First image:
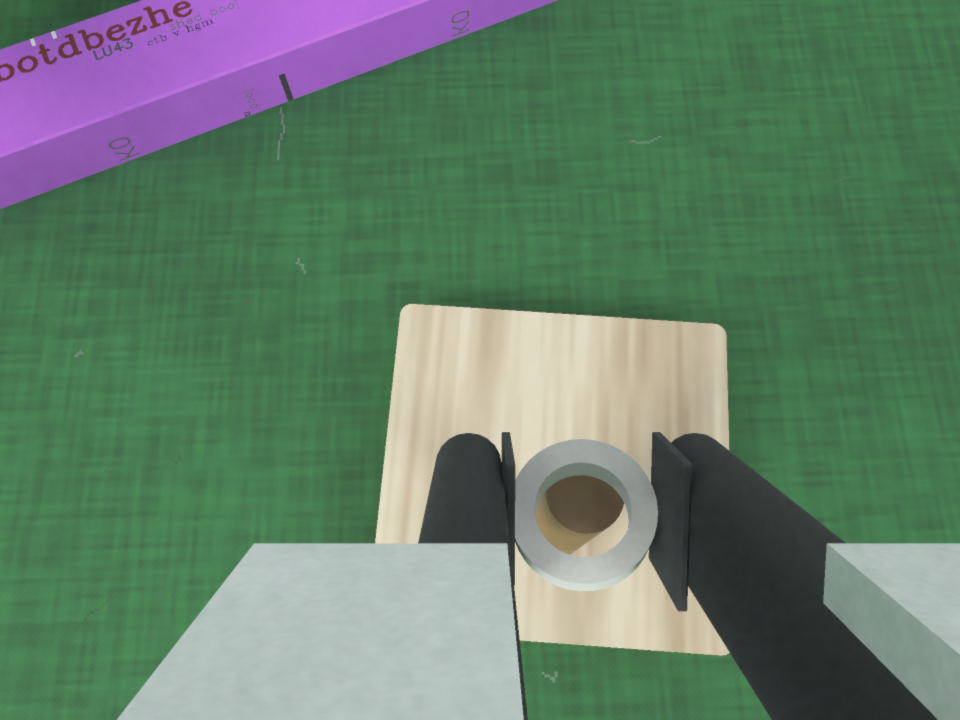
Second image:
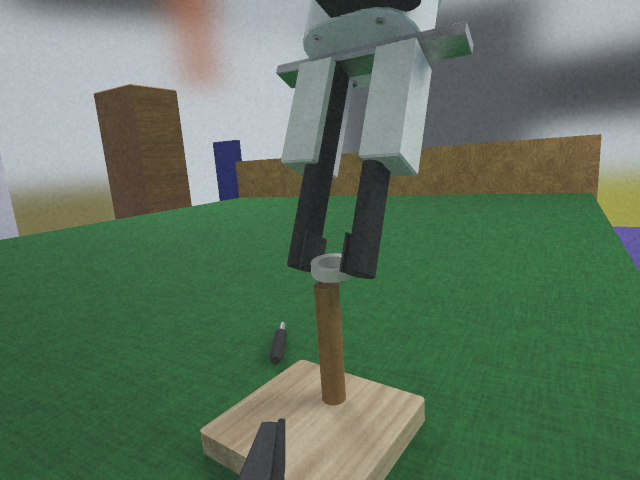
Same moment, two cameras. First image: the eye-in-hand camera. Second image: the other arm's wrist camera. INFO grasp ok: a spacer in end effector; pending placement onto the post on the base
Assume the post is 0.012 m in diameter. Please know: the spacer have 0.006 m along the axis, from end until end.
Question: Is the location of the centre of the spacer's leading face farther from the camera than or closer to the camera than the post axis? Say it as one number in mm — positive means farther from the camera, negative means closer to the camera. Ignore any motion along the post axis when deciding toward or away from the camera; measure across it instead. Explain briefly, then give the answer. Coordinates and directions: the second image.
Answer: Bottom at (332, 273), post at (326, 284)
Gap along the axis ≈ 4.6 mm
Pushed straight on, it lands at (333, 282)
Its miss has a component of 2.0 px farther from the camera
Scale that way ≈ 0.66 px/mm
Offset = 2.0 / 0.66 = 3.0 mm
Final answer: 3.0
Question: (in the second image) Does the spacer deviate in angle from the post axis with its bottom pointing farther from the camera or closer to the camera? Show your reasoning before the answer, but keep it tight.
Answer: If it were straight, the spacer would be seen about 74° from end-on
It's seen about 64° from end-on
Its top leans 74 - 64 = 10° closer to the camera, so its bottom points farther from the camera
Final answer: Farther
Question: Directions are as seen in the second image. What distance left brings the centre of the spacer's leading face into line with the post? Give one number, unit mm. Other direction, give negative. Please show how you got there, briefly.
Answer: Bottom at (332, 273), post at (326, 284)
Gap along the axis ≈ 4.6 mm
Pushed straight on, it lands at (333, 282)
Its miss has a component of 7.2 px right
Scale that way ≈ 2.12 px/mm
Offset = 7.2 / 2.12 = 3.4 mm
Final answer: 3.4
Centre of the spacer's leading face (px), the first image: (581, 519)
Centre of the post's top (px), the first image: (585, 493)
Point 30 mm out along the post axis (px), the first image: (617, 454)
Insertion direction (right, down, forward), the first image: [0.00, 0.31, 0.95]
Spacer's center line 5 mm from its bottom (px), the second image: (332, 263)
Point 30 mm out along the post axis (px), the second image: (321, 221)
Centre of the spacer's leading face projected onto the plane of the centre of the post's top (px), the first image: (578, 523)
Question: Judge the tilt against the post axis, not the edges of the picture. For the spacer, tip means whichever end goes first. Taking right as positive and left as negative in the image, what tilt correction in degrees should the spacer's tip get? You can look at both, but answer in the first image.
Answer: -5°
